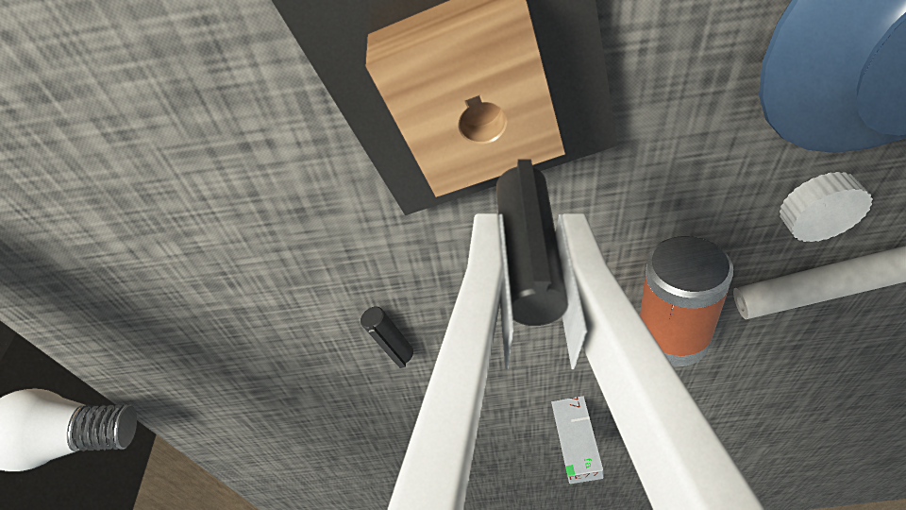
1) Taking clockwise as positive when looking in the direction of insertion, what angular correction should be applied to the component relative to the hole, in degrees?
-20°
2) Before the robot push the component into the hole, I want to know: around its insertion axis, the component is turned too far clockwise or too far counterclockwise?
Too far clockwise
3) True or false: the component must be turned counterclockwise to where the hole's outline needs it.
True
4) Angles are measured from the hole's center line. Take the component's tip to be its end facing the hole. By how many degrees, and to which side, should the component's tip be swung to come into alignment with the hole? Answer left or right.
4 degrees, left
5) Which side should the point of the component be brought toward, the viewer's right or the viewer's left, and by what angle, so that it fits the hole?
The viewer's left, 4°
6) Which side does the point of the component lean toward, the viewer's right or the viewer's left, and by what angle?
The viewer's right, 4°
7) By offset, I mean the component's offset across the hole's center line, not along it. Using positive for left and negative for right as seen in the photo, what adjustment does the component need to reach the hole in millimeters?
+7 mm
